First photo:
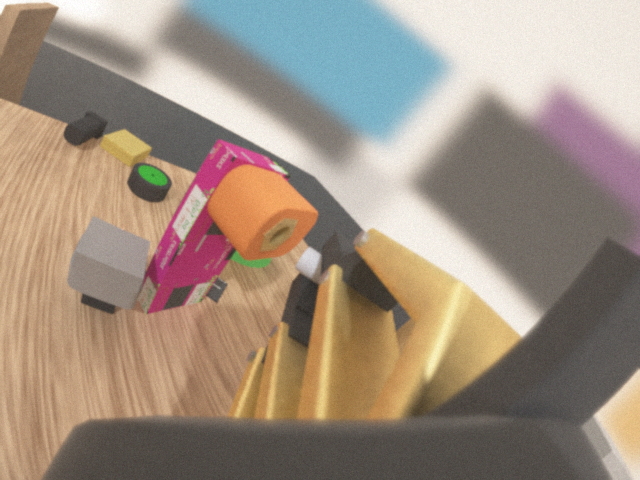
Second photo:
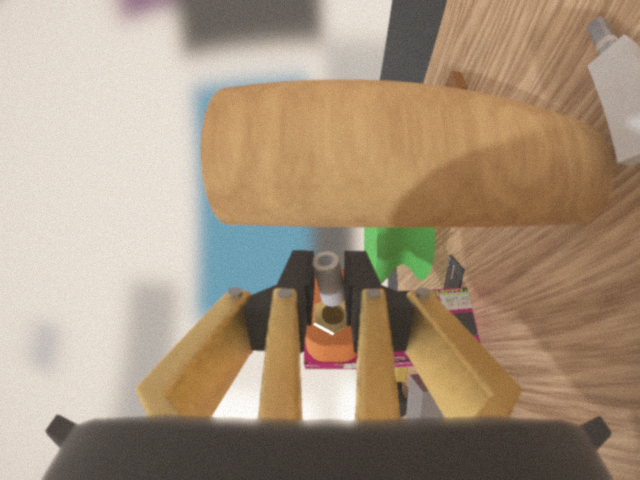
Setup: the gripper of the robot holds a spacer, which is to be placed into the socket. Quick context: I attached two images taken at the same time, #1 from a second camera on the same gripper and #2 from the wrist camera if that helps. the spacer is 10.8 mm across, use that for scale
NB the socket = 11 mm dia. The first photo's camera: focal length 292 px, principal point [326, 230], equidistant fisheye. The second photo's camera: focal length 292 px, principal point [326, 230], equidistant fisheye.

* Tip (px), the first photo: [302, 258]
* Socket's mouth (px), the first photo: [279, 236]
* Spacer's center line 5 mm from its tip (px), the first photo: [312, 265]
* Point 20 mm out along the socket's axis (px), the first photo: [311, 271]
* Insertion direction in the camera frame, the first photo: [-0.67, -0.68, 0.30]
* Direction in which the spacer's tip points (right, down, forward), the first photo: [-0.83, -0.54, 0.13]
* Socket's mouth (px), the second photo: [333, 313]
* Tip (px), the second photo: [333, 296]
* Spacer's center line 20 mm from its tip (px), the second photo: [326, 263]
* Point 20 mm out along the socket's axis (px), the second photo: [333, 294]
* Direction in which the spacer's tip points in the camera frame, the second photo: [0.17, 0.79, 0.59]
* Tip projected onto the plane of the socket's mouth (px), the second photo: [333, 309]
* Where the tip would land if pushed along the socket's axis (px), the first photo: [282, 236]

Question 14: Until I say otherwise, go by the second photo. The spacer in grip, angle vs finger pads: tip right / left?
Right

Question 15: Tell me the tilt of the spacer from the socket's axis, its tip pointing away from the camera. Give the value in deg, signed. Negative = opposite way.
-12

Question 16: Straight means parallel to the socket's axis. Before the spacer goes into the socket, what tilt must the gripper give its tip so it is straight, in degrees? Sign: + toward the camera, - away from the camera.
-12°

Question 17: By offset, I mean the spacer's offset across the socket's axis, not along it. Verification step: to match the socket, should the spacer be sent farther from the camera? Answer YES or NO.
NO

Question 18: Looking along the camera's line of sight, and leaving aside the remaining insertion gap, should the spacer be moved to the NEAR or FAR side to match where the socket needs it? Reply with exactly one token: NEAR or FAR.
NEAR

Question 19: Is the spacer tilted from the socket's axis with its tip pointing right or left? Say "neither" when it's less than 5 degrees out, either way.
Right

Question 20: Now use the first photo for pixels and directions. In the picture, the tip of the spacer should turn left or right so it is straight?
right

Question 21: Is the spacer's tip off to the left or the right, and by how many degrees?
The left, 14°
